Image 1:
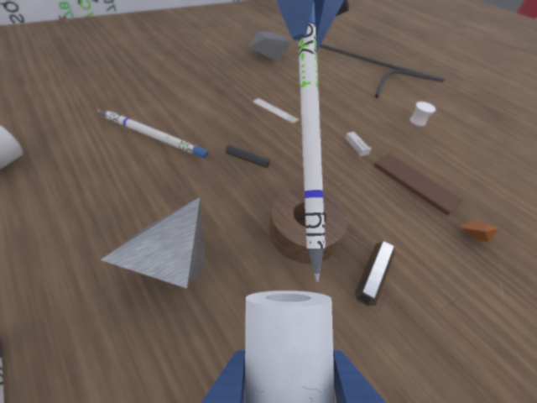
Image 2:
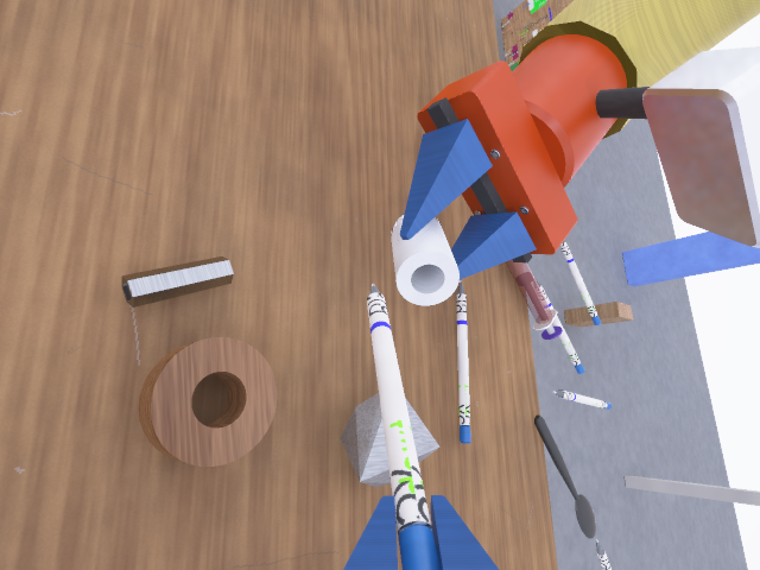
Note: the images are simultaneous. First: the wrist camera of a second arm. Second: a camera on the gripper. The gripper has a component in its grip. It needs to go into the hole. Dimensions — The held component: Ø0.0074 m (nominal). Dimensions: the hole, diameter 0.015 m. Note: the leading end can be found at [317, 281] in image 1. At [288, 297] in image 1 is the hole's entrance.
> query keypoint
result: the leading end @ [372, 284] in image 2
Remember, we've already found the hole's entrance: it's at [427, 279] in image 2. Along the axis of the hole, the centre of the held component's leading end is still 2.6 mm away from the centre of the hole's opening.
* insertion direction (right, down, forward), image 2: [-0.03, -0.51, 0.86]
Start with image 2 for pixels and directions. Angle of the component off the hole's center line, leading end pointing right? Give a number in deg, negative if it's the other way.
-4.2
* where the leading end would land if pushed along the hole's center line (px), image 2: [372, 281]
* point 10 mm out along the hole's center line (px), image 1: [287, 266]
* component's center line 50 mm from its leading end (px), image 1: [312, 158]
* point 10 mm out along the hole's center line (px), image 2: [430, 291]
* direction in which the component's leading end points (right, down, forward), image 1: [0.03, 1.00, -0.08]
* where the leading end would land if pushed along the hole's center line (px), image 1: [317, 288]
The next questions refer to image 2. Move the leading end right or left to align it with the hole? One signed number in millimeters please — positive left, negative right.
-24.1
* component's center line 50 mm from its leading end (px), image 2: [385, 358]
